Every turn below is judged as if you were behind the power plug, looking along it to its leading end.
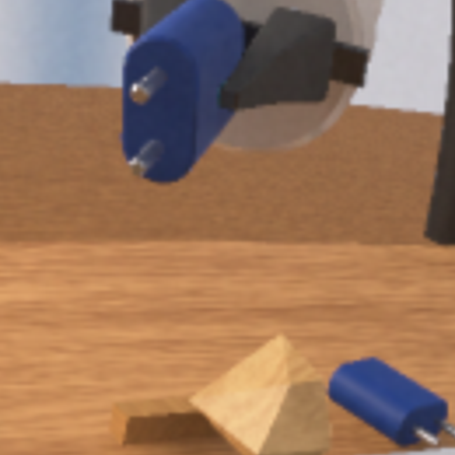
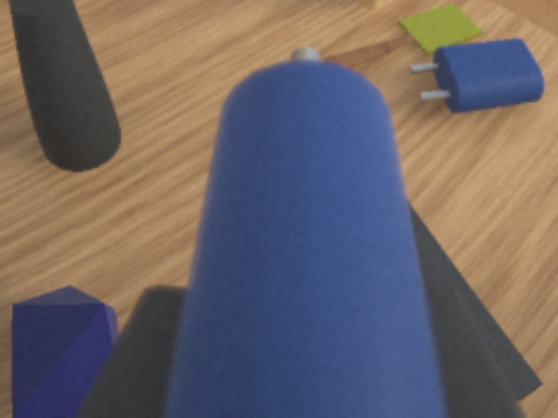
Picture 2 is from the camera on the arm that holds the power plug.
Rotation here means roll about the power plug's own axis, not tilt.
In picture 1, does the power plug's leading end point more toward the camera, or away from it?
toward
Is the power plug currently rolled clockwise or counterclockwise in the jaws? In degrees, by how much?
clockwise, 2 degrees
